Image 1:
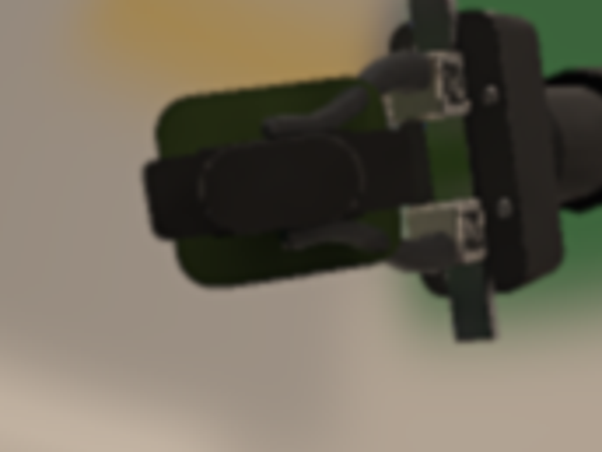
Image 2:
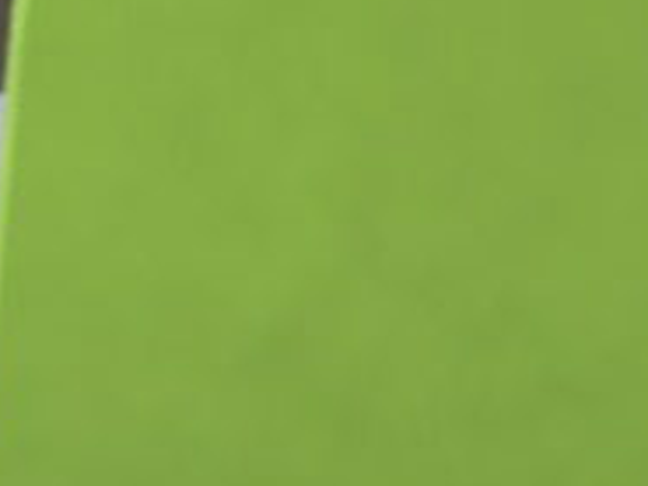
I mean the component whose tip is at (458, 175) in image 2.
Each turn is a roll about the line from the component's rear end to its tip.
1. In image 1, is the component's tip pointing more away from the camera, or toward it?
toward

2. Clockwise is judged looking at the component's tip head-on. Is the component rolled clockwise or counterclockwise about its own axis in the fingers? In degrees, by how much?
0°

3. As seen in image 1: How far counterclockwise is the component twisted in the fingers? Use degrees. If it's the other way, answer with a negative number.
0
